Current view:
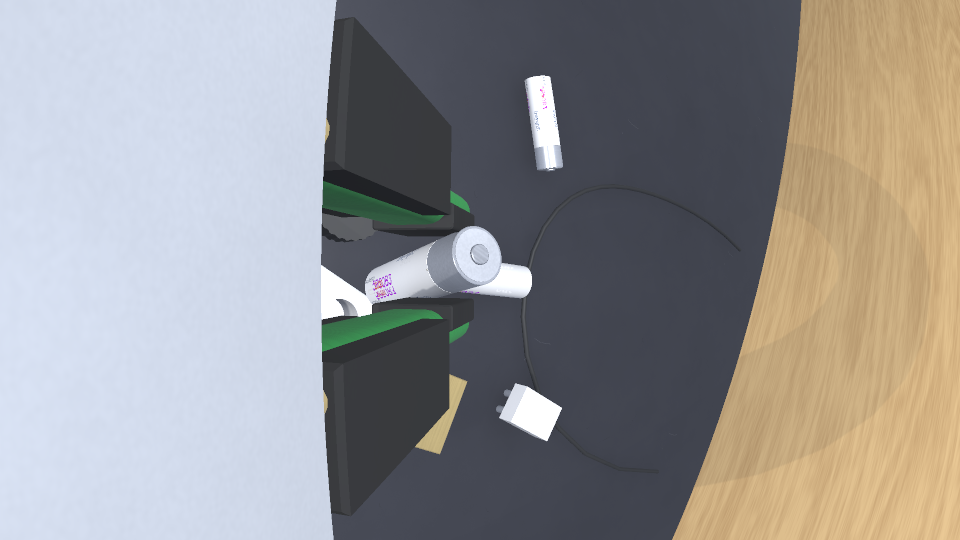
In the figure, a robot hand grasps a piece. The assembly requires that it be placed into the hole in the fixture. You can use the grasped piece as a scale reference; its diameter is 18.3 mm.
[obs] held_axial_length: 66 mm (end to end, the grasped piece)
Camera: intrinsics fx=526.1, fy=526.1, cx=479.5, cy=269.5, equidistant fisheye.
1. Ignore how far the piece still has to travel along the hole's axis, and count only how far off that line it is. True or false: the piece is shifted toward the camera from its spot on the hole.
False
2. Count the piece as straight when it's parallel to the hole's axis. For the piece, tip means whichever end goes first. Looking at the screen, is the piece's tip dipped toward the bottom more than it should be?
Yes
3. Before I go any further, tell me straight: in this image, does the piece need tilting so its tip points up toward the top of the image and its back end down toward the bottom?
Yes
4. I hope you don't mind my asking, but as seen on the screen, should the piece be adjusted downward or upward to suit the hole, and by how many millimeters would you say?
Downward, 16 mm
